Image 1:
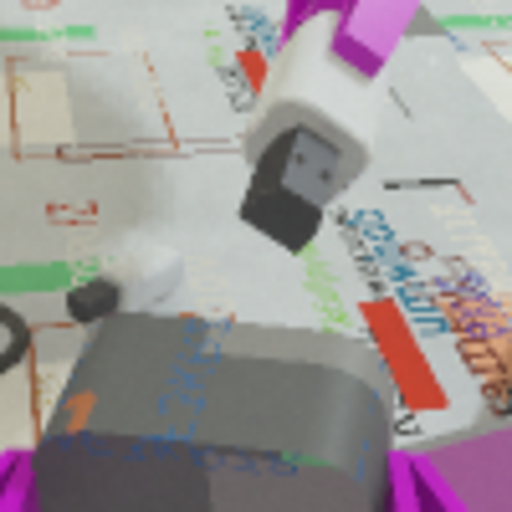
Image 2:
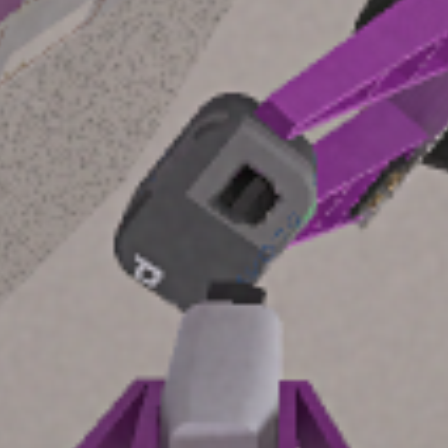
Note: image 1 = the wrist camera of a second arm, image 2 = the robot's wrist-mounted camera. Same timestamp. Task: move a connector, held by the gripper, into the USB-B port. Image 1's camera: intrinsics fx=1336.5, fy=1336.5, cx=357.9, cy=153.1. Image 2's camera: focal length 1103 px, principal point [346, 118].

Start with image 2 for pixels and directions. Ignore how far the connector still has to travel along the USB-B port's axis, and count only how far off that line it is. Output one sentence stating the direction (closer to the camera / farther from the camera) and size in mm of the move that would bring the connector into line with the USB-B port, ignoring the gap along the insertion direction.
Move it 7.5 mm closer to the camera.

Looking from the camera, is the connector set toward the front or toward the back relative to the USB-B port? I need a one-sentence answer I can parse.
It is set toward the back.

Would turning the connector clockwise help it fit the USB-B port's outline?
Yes.

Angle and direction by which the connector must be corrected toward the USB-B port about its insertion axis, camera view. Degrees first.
36.2° clockwise

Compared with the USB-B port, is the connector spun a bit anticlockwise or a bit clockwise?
anticlockwise
